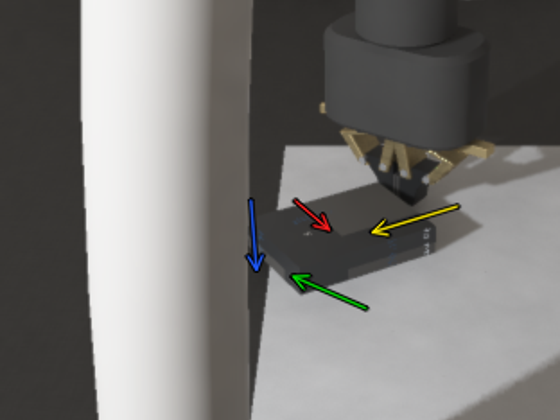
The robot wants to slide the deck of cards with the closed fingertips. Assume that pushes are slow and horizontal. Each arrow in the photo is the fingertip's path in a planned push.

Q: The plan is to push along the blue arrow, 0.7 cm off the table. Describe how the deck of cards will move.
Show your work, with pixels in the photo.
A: The push goes from (250, 200) to (256, 269).
In the photo, it goes mostly down.
The center of mass is at (340, 235).
The push's line passes left of the center of mass.
Pushing down, left of the center of mass, turns it counterclockwise.
Answer: It slides, and turns counterclockwise by about 45° (seen from above).
